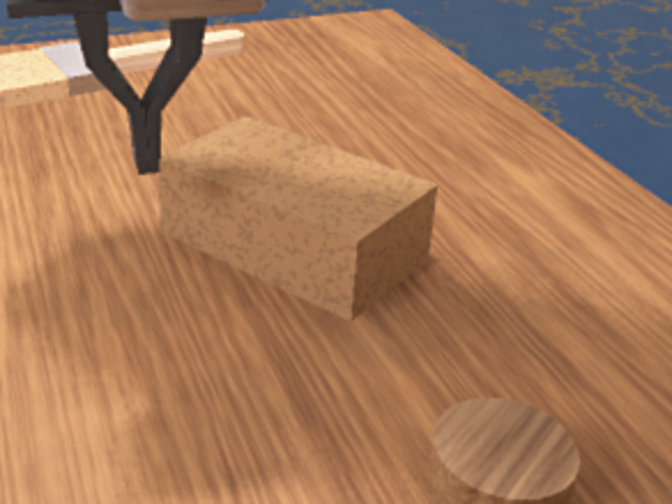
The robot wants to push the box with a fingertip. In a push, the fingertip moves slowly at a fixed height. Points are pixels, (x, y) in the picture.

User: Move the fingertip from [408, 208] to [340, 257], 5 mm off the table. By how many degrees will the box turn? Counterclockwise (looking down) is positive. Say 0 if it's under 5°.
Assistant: -33
